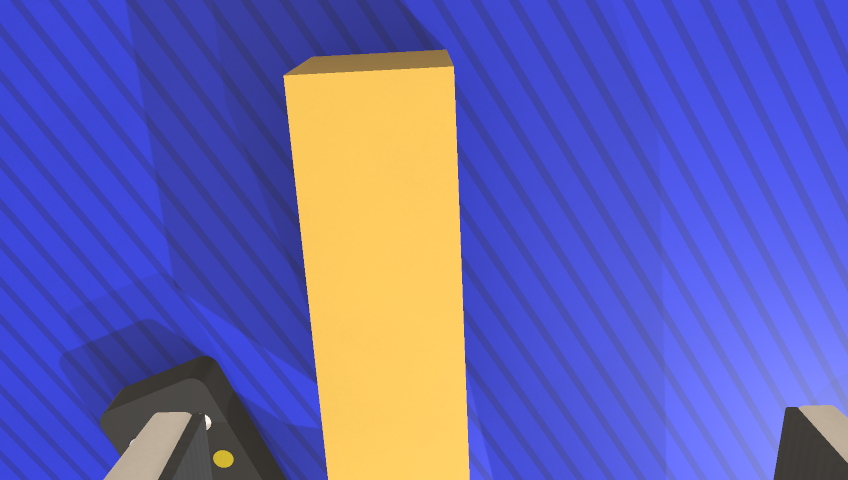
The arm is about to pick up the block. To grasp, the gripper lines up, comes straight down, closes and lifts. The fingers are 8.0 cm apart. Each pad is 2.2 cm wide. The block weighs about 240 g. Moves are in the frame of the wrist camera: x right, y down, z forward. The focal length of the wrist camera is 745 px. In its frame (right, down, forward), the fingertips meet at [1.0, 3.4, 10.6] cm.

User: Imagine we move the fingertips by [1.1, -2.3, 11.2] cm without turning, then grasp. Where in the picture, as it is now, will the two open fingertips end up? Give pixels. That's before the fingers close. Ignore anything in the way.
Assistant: [359, 275] and [633, 272]

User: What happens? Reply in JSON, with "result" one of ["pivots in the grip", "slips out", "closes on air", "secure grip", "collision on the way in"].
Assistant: {"result": "collision on the way in"}

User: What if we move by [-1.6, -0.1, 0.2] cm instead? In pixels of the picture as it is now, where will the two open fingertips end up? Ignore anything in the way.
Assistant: [103, 470] and [655, 464]

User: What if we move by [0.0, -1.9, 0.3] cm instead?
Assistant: [219, 344] and [763, 338]
